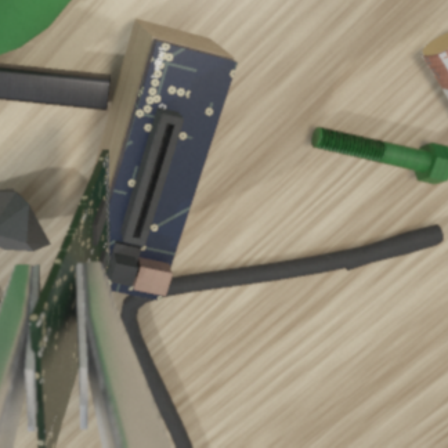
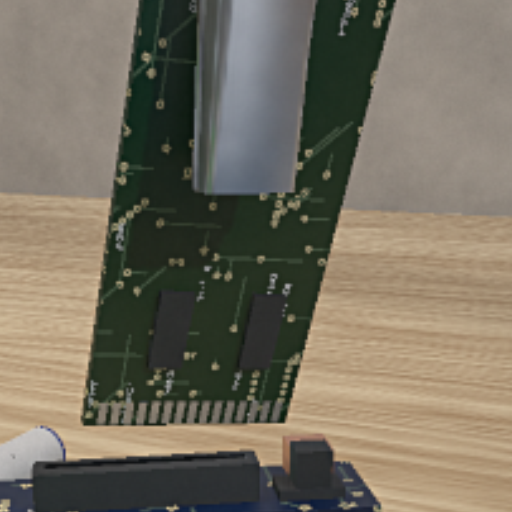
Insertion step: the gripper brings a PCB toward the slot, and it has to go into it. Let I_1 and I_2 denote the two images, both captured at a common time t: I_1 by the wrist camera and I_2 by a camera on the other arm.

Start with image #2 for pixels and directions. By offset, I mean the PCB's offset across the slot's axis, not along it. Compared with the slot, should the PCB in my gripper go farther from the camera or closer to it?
It should go farther from the camera.

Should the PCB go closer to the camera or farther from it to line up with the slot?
Farther

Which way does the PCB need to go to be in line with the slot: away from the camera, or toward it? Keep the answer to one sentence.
It needs to go away from the camera.

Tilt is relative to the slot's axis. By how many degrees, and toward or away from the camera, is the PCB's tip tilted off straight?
12 degrees, away from the camera.

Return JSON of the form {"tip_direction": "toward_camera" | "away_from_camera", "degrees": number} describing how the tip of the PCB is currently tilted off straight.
{"tip_direction": "away_from_camera", "degrees": 12}

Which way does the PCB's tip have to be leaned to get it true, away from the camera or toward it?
Toward

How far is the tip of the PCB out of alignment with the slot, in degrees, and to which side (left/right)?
11 degrees, left

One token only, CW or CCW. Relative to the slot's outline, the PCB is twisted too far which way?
CCW

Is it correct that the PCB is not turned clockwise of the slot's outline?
Yes

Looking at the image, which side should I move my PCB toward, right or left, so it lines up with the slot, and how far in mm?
Left, 6.7 mm

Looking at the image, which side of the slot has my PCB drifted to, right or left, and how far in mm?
Right, 6.7 mm

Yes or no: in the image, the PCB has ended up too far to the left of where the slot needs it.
No
